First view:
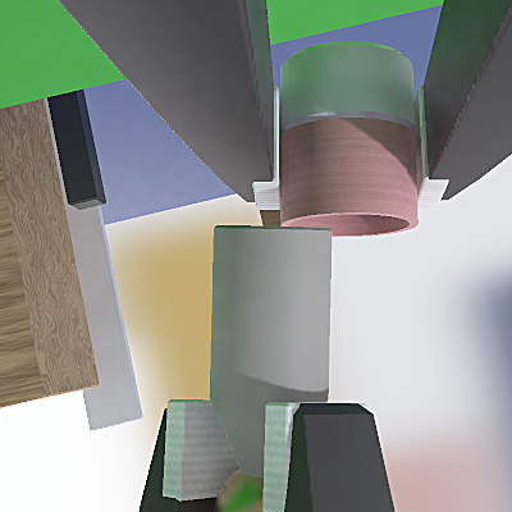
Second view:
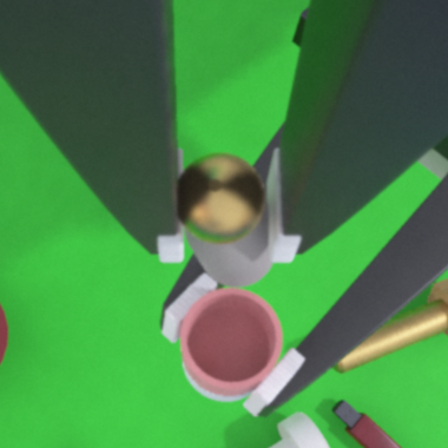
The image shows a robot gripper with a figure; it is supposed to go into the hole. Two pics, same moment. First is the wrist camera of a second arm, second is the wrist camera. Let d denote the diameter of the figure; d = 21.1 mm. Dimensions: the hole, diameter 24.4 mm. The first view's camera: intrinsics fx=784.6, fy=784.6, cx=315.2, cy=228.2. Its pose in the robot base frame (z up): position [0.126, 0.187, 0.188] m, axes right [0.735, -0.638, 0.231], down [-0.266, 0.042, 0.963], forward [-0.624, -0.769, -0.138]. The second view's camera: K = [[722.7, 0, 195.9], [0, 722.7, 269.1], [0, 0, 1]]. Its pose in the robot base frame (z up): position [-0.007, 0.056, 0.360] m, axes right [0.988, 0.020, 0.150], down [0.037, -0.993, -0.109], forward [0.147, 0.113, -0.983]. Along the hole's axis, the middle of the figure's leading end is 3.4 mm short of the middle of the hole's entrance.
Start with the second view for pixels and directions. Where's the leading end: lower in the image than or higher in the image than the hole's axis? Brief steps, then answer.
Leading end at (237, 250), hole at (231, 337)
Gap along the axis ≈ 3.4 mm
Pushed straight in, it lands at (236, 253)
Its miss has a component of 83.5 px up in the image
Scale that way ≈ 3.51 px/mm
Offset = 83.5 / 3.51 = 23.8 mm
Answer: Higher

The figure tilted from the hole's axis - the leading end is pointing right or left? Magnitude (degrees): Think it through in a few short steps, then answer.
Leading end at (237, 250)
50 mm back along its center line: (220, 200)
If it were straight, that would be at (251, 177)
The difference has a component of 31.8 px left
At about 4.78 px/mm, that's 31.8 / 4.78 = 6.7 mm
Its tail end leans asin(6.7 / 50) = 8° that way, so its leading end points right
Answer: Right, 8°

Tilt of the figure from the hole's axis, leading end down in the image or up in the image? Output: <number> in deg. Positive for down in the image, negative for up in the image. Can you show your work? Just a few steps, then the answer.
Leading end at (237, 250)
50 mm back along its center line: (220, 200)
If it were straight, that would be at (251, 177)
The difference has a component of 21.9 px down in the image
At about 4.44 px/mm, that's 21.9 / 4.44 = 4.9 mm
Its tail end leans asin(4.9 / 50) = 6° that way, so its leading end points up in the image
Answer: -6
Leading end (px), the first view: (273, 226)
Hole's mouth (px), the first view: (349, 225)
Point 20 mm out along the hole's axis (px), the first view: (351, 325)
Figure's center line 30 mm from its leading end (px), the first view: (269, 395)
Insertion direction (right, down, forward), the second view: [-0.01, 0.28, 0.96]
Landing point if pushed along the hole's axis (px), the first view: (273, 208)

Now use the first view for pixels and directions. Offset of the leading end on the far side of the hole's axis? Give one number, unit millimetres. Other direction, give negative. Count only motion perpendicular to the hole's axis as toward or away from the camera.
-19.0

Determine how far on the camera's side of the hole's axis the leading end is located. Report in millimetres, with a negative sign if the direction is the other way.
19.0
